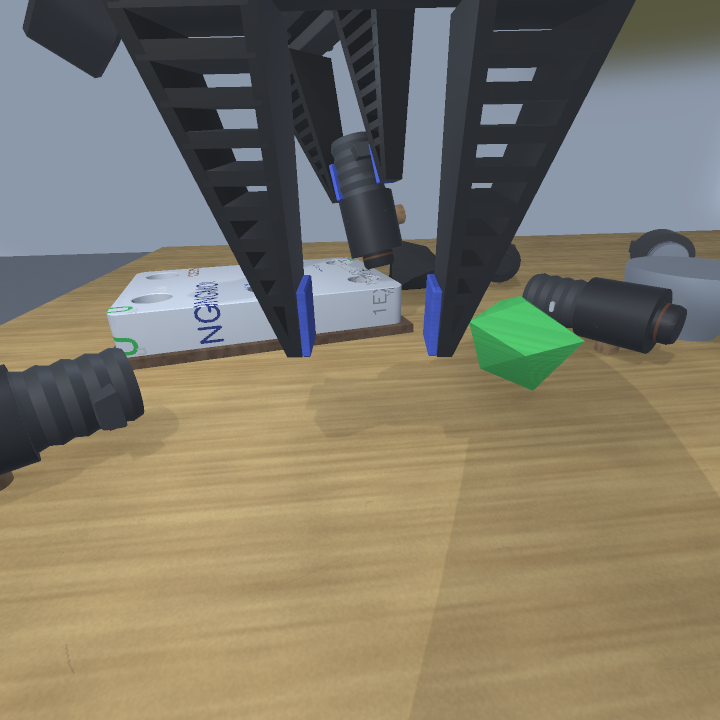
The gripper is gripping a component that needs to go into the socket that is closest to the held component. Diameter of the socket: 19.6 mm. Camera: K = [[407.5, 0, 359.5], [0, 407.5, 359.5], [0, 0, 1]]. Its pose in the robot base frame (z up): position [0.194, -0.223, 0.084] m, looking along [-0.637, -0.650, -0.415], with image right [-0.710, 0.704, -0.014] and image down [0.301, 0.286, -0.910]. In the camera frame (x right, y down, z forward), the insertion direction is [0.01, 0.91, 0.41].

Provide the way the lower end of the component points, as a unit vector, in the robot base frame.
[-0.01, 0.30, -0.95]

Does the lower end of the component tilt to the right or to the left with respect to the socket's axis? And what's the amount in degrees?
13° right

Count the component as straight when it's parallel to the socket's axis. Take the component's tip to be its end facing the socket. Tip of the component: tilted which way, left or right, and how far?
13° to the right

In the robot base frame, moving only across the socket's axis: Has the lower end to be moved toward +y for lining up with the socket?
no

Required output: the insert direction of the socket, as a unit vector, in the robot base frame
[0.00, 0.00, -1.00]

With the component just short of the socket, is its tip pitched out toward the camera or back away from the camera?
Out toward the camera

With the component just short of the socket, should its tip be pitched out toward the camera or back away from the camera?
Back away from the camera

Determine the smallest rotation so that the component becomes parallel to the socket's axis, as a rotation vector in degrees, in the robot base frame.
[-17, -1, 0]

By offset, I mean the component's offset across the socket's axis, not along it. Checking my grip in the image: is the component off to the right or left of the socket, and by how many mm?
Right, 9.8 mm

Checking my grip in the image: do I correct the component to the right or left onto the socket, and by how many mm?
Left, 9.8 mm

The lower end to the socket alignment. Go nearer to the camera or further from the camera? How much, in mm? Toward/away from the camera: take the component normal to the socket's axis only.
Unclear from this view: probably between 3.0 mm nearer and 8.0 mm further. I'd look again from closer, or from another side.

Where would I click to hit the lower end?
(380, 266)

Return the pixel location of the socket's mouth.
(364, 278)

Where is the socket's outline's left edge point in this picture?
(348, 278)

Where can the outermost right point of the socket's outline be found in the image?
(380, 278)

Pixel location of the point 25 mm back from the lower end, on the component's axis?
(370, 223)

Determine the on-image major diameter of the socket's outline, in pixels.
32

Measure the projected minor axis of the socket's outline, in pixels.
8

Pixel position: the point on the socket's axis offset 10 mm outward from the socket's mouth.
(364, 262)

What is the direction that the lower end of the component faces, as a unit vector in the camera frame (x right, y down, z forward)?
[0.23, 0.95, 0.21]

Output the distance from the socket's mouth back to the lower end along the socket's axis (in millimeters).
7.6

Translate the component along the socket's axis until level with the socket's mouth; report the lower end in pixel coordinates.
(380, 279)

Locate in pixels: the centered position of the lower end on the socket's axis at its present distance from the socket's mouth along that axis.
(364, 266)
